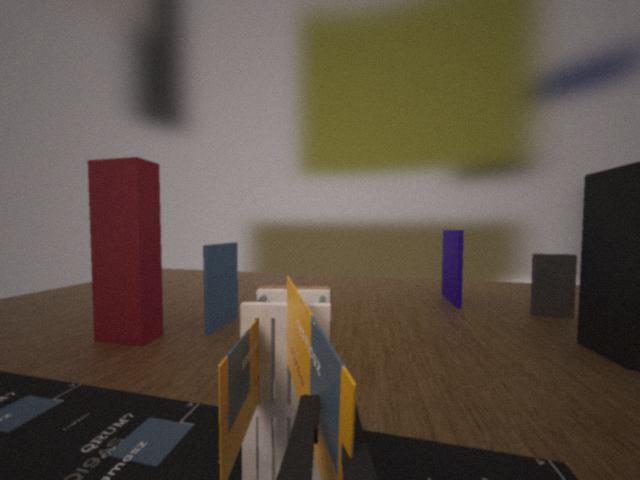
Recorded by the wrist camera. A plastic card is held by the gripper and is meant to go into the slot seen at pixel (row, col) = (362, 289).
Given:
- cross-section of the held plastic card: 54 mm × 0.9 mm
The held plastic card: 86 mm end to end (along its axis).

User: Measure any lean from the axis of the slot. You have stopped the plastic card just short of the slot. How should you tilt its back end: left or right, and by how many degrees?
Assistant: Left, 21°
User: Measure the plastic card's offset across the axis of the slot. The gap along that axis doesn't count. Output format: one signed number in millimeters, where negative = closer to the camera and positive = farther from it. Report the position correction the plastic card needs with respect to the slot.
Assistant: 27.6
